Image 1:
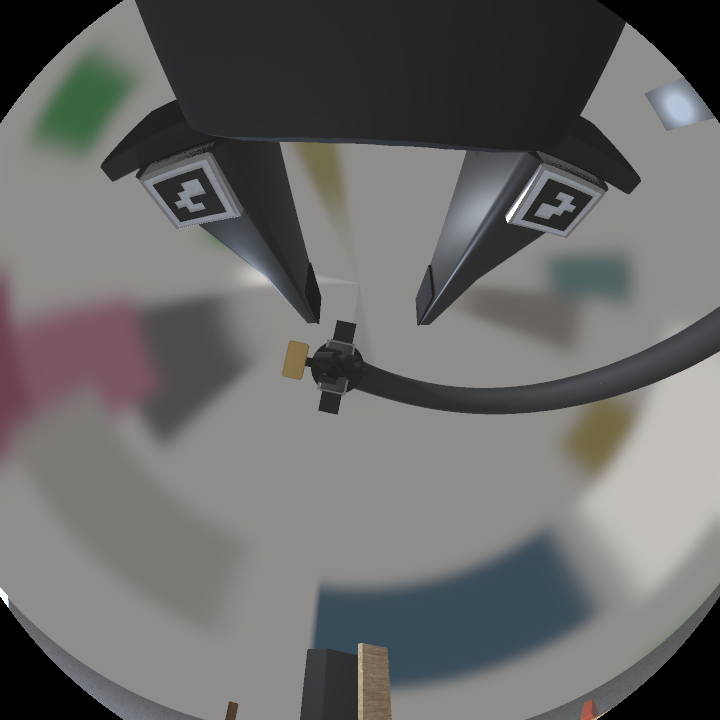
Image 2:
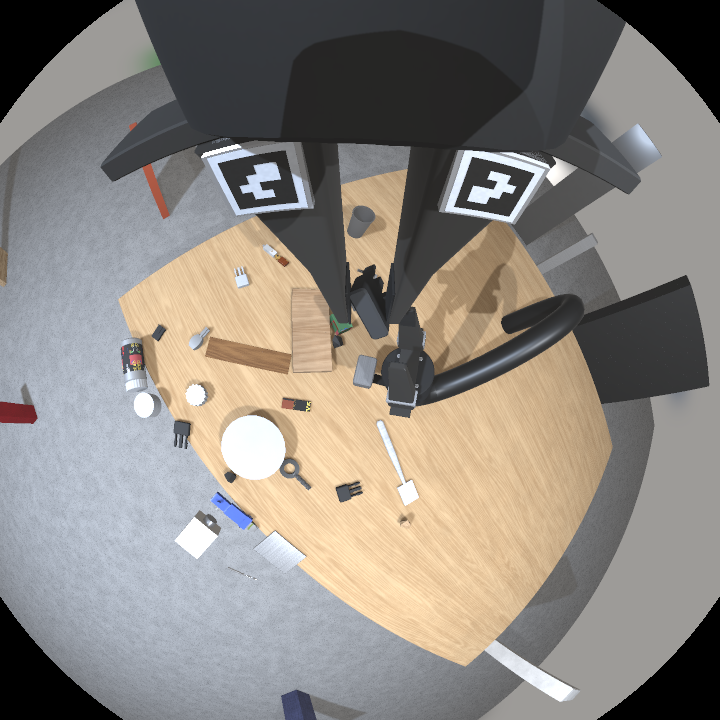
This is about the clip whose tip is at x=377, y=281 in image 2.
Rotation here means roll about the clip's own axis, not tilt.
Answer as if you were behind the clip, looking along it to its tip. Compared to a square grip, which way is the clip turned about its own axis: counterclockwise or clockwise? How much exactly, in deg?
27° counterclockwise

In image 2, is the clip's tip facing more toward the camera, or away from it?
away

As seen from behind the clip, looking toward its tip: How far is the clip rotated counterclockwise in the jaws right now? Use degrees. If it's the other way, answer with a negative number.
+27

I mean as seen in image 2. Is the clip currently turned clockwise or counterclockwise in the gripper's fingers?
counterclockwise

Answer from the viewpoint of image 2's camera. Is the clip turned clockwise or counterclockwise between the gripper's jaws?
counterclockwise
